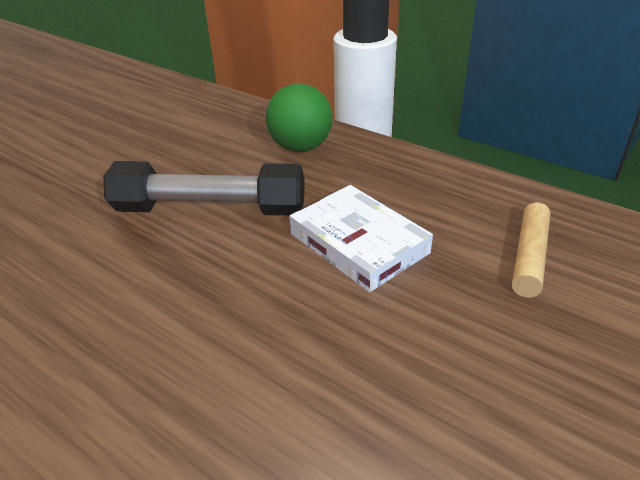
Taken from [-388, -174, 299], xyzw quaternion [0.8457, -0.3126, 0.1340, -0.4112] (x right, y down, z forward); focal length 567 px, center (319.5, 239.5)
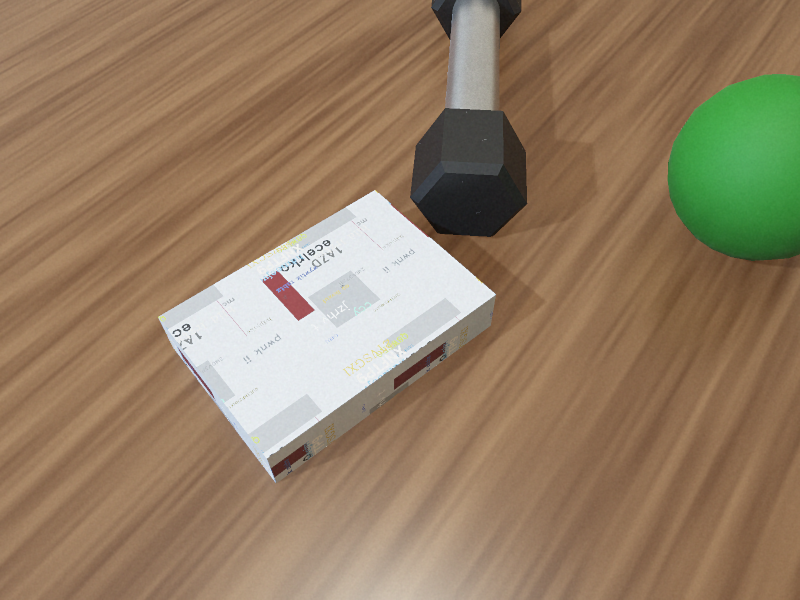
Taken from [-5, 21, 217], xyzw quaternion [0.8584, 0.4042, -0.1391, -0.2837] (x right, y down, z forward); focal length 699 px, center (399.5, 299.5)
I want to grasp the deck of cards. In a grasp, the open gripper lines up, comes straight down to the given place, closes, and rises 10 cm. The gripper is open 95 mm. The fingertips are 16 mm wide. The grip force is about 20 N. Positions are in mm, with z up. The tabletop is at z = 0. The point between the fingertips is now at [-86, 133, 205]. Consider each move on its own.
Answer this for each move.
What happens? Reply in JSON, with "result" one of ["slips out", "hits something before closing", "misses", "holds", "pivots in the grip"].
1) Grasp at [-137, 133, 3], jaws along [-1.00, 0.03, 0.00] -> {"result": "holds"}
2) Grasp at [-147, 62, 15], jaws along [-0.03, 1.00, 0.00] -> {"result": "hits something before closing"}
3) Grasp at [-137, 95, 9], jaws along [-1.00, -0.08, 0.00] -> {"result": "holds"}
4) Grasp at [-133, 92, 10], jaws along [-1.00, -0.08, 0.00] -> {"result": "holds"}
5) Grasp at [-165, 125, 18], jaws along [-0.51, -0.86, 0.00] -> {"result": "hits something before closing"}
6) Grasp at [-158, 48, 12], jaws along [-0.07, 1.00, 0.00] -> {"result": "hits something before closing"}
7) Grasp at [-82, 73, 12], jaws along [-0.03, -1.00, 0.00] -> {"result": "misses"}
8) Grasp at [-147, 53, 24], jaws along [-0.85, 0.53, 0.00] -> {"result": "misses"}
